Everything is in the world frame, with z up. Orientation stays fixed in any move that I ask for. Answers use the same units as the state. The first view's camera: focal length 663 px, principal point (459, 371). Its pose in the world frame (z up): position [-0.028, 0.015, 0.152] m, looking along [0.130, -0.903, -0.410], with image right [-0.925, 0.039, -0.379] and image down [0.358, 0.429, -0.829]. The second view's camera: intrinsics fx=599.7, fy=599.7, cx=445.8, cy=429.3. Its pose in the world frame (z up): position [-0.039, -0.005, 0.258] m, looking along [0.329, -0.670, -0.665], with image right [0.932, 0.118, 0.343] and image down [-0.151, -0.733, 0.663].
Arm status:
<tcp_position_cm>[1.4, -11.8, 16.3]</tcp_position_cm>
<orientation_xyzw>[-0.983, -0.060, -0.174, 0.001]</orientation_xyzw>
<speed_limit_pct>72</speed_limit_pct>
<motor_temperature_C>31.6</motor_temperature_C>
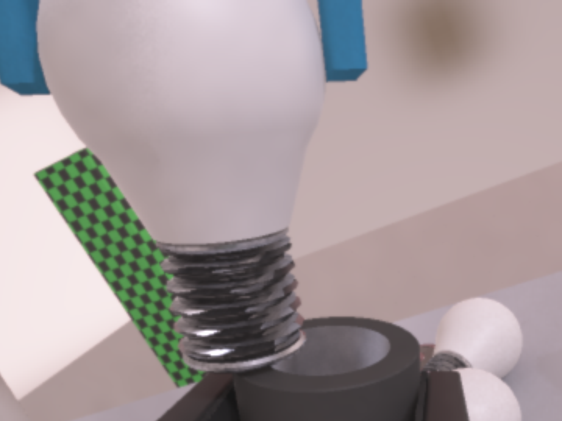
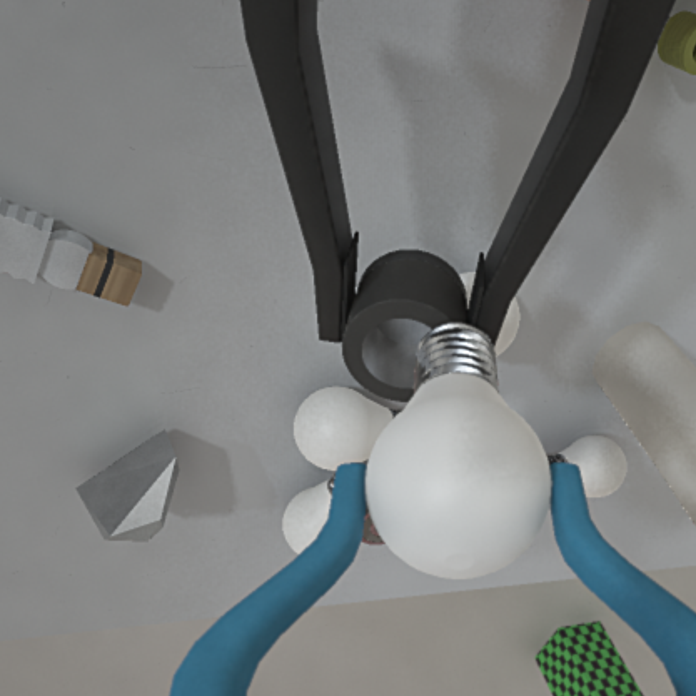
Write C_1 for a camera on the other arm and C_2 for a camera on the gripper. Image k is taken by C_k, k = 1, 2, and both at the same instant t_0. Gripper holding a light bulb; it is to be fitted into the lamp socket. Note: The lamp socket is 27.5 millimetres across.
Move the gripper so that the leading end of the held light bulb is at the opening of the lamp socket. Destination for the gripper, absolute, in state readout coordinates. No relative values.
[-0.1, -12.2, 15.5]
